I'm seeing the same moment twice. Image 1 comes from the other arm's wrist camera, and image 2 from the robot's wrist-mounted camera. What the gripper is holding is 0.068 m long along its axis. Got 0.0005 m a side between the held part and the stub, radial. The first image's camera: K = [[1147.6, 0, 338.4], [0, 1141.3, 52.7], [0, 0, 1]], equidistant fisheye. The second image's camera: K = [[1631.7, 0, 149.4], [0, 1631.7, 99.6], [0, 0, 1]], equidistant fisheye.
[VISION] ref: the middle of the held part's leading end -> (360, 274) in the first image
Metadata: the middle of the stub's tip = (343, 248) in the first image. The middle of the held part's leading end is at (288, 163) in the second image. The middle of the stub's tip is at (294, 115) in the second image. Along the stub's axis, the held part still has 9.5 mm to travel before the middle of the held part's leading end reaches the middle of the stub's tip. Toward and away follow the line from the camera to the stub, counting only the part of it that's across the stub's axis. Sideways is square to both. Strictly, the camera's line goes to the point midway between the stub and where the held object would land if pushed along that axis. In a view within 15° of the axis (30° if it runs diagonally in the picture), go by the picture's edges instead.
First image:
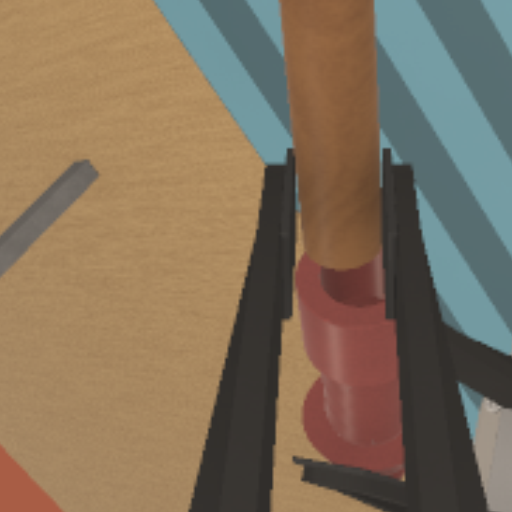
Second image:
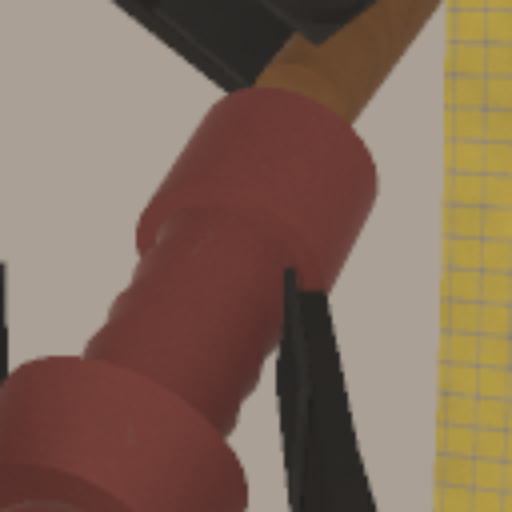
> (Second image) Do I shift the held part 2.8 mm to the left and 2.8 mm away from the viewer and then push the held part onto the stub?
No. Swing the held part's tail end 6° to the left, pivoting on its leading end. Then make that move, and guide it straight on.
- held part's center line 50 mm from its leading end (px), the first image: (370, 425)
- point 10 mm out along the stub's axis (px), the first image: (346, 291)
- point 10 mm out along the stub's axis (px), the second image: (255, 164)
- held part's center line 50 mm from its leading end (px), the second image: (96, 496)
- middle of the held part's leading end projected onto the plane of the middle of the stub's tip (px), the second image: (323, 116)
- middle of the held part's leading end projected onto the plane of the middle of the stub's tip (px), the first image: (358, 233)
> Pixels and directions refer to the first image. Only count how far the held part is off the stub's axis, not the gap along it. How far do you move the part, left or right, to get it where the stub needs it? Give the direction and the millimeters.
2.5 mm left
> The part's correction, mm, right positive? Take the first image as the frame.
-2.5 mm
